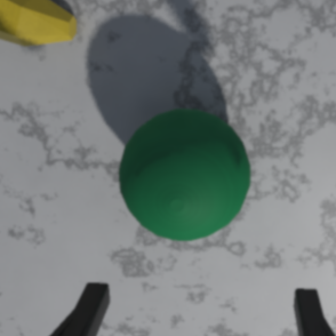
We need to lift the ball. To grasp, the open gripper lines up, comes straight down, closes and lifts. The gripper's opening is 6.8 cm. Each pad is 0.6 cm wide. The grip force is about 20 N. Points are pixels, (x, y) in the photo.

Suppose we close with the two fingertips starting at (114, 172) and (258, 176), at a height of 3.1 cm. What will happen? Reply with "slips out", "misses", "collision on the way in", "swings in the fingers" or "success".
success
